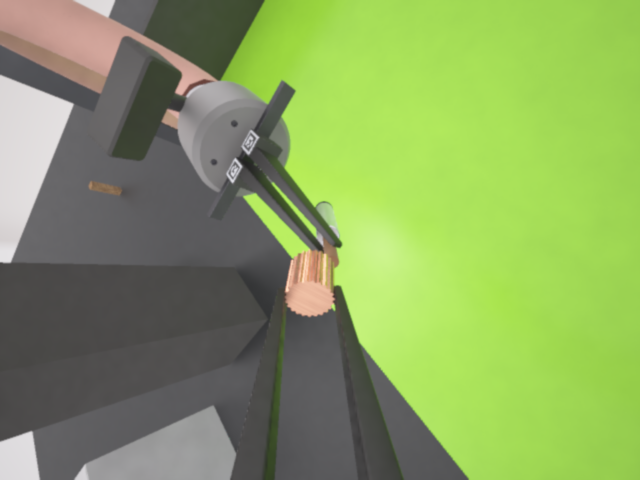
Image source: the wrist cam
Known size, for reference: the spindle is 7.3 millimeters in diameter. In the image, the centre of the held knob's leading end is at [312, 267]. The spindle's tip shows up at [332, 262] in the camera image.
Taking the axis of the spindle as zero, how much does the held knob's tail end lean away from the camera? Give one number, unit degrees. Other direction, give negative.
12

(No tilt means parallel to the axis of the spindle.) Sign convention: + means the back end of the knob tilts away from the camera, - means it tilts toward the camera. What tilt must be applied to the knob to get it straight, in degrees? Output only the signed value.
-12

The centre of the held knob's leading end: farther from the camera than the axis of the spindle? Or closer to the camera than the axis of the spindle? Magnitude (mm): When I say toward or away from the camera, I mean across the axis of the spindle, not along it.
3.3 mm closer

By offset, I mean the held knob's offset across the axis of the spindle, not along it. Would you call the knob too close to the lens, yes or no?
Yes

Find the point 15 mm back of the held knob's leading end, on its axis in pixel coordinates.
[310, 289]

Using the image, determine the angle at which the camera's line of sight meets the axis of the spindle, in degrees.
26

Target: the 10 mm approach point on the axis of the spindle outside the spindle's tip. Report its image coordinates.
[333, 271]

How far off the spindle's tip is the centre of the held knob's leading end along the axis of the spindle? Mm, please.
10.0 mm

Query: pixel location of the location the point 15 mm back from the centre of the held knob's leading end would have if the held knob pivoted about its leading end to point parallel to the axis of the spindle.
[312, 283]

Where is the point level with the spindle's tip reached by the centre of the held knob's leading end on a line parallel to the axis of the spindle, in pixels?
[312, 258]
